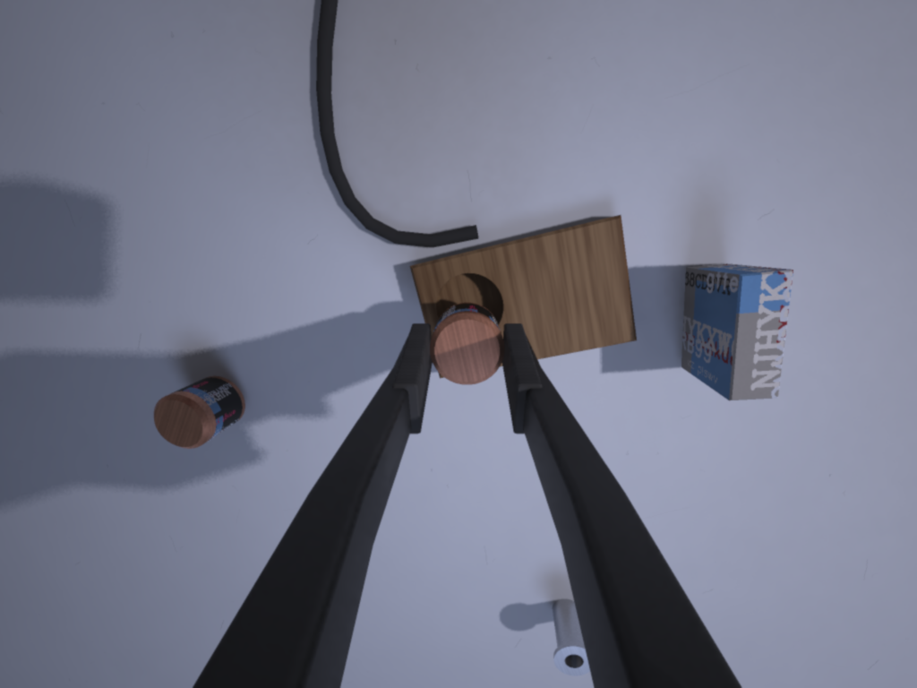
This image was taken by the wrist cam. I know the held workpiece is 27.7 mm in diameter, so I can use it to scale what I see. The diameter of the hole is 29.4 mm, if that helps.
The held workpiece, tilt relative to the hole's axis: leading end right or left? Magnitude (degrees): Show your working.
Leading end at x=467, y=333
20 mm back along its center line: x=467, y=345
If it were straight, that would be at x=462, y=345
The difference has a component of 4.9 px right
At about 2.58 px/mm, that's 4.9 / 2.58 = 1.9 mm
Its back end leans asin(1.9 / 20) = 5° that way, so its leading end points left
So: left, 5°
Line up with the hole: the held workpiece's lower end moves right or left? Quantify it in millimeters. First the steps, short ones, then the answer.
Leading end at x=467, y=333, hole at x=469, y=307
Gap along the axis ≈ 1.3 mm
Pushed straight in, it lands at x=467, y=332
Its miss has a component of 2.1 px left
Scale that way ≈ 2.28 px/mm
Offset = 2.1 / 2.28 = 0.9 mm
So: right, 0.9 mm
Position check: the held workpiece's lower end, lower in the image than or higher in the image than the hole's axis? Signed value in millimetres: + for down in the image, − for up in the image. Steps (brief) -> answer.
Leading end at x=467, y=333, hole at x=469, y=307
Gap along the axis ≈ 1.3 mm
Pushed straight in, it lands at x=467, y=332
Its miss has a component of 25.0 px down in the image
Scale that way ≈ 2.25 px/mm
Offset = 25.0 / 2.25 = 11.1 mm
So: 11.1
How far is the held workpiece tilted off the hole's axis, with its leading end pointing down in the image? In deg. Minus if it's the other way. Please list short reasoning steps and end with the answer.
Leading end at x=467, y=333
20 mm back along its center line: x=467, y=345
If it were straight, that would be at x=462, y=345
The difference has a component of 0.1 px down in the image
At about 2.5 px/mm, that's 0.1 / 2.5 = 0.0 mm
Its back end leans asin(0.0 / 20) = 0° that way
So: 0
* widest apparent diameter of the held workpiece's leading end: 54 px
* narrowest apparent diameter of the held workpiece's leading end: 52 px
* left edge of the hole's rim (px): x=436, y=306
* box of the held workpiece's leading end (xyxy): [440, 306, 494, 358]
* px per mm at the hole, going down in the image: 2.3
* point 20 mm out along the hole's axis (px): x=464, y=316
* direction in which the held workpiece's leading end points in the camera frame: [0.00, -0.27, 0.96]
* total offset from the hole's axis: 11.2 mm
